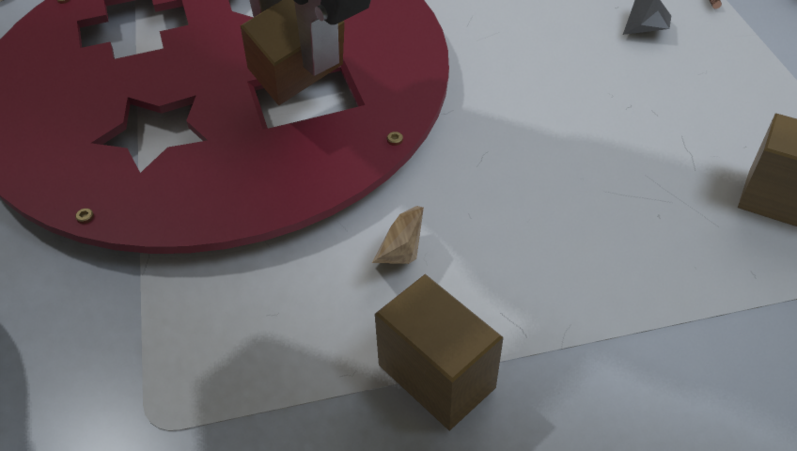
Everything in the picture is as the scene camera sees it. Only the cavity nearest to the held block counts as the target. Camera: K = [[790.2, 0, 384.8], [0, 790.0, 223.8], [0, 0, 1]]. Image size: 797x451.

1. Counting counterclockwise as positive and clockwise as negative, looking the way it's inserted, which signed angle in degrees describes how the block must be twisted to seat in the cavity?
-21.1°
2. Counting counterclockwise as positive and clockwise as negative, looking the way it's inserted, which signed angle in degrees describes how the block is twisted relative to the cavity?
21.1°
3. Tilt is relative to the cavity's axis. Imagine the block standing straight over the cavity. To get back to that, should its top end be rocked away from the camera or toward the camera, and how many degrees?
Away from the camera, 21.4 degrees.
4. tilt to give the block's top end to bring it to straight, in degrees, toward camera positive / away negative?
-21.4°
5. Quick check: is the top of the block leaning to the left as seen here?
No.
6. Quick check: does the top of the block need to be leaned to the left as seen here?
Yes.
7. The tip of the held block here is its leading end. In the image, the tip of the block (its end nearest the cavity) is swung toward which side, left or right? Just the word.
left
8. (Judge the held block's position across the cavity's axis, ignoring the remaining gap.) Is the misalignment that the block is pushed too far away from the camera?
Yes
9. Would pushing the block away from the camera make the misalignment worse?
Yes
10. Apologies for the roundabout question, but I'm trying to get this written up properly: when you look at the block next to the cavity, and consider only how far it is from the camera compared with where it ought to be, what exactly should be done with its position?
Move it closer to the camera
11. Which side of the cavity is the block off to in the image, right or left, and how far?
Left, 2.1 mm
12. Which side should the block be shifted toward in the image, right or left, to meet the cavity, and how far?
Right, 2.1 mm
